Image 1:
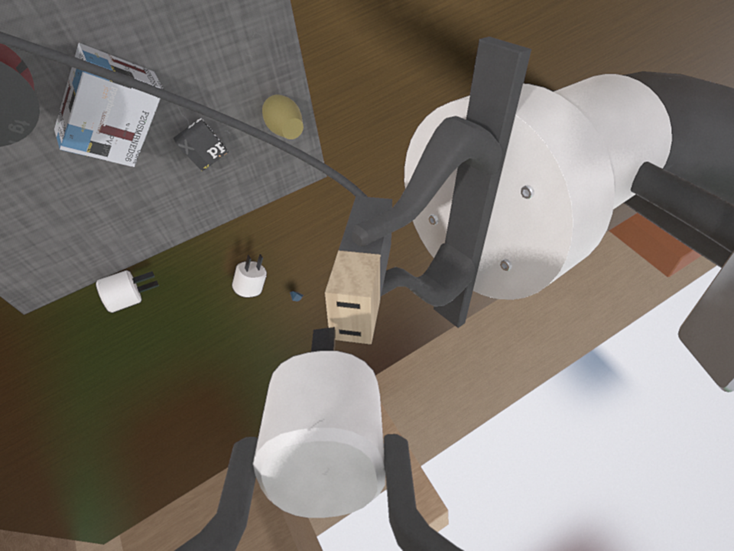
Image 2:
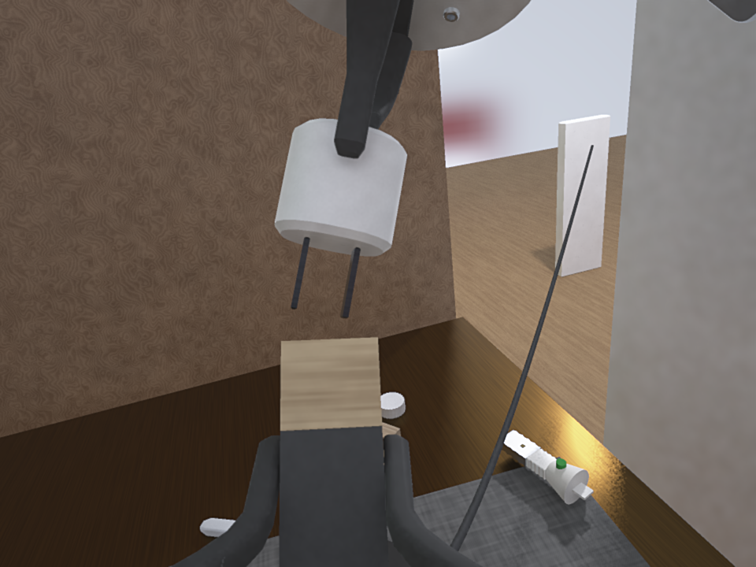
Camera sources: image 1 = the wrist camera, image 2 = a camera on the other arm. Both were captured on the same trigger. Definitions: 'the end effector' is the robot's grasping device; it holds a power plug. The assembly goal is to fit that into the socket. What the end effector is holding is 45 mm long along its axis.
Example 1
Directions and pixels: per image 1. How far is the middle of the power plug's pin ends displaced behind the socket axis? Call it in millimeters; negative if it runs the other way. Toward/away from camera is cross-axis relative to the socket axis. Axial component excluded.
4.0
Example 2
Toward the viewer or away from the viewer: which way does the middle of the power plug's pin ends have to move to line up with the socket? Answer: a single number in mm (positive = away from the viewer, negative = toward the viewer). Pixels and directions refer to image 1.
-4.0
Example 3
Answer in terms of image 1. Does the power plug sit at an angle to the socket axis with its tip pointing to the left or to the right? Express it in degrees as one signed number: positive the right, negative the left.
-8
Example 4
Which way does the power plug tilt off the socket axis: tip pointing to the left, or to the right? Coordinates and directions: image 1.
left
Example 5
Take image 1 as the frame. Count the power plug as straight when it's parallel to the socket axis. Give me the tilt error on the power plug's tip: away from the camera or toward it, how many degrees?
Away from the camera, 14°
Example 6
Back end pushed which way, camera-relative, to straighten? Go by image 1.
Away from the camera.
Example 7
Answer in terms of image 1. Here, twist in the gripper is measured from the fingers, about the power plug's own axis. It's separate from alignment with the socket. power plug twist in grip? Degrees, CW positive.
-8°
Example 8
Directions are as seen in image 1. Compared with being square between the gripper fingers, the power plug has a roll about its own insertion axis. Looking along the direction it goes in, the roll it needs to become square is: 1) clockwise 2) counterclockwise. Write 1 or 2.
1
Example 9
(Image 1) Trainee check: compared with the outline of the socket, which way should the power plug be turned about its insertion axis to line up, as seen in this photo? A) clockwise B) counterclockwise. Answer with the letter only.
A
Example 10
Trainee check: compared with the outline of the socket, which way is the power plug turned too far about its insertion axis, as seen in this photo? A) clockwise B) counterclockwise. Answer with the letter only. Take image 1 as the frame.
B
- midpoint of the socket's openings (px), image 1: (349, 319)
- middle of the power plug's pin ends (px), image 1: (328, 346)
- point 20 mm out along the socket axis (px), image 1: (335, 374)
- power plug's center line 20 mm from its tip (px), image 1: (325, 395)
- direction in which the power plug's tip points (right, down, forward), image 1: [-0.03, -0.52, 0.85]
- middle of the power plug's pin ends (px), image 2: (318, 313)
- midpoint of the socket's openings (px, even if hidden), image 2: (331, 344)
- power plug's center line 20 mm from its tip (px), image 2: (333, 236)
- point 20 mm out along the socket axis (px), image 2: (329, 263)
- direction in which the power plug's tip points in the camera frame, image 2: [-0.17, 0.98, -0.11]
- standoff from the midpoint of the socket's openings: 8.6 mm
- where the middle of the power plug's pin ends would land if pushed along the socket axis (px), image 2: (319, 348)
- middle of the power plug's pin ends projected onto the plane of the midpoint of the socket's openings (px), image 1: (334, 324)
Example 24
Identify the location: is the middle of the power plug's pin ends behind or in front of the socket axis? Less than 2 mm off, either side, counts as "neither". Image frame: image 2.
behind
